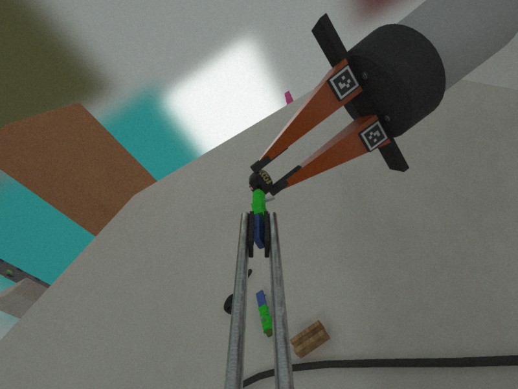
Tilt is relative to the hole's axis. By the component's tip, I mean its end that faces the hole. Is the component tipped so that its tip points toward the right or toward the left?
Its tip points toward the right.
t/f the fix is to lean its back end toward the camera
true
